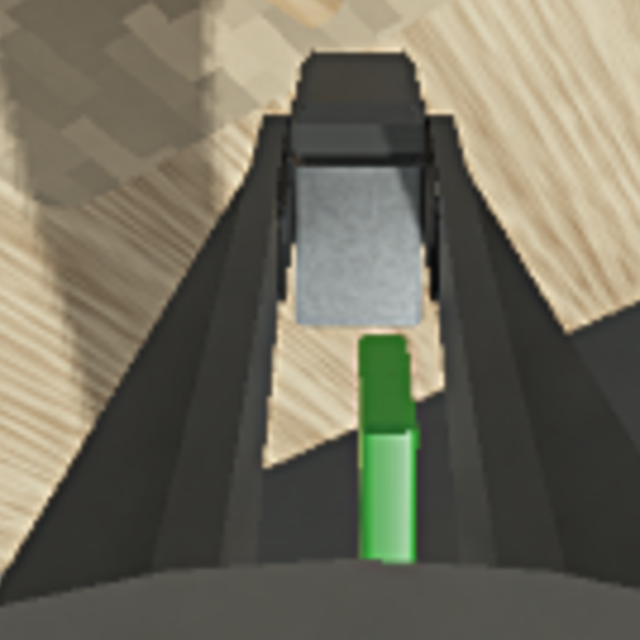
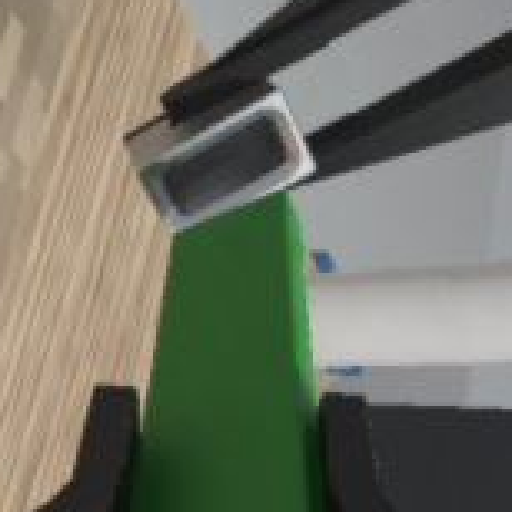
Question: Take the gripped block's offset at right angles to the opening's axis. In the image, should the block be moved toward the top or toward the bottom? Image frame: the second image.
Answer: Top
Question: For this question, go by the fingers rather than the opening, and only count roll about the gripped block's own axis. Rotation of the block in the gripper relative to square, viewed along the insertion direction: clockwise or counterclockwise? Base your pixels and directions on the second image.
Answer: Counterclockwise
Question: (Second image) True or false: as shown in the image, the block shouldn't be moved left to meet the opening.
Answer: True
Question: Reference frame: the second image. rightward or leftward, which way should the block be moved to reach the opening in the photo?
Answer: rightward
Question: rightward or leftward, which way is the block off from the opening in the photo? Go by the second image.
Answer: leftward
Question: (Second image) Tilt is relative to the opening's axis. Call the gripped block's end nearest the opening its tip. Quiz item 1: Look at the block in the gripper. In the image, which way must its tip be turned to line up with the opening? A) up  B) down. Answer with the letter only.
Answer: B
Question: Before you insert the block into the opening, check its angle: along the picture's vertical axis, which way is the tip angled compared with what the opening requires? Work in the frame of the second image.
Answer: Up
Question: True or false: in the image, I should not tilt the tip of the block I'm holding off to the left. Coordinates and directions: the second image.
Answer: False
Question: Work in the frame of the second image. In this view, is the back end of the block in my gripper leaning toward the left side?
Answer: Yes
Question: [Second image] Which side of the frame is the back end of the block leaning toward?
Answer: Left
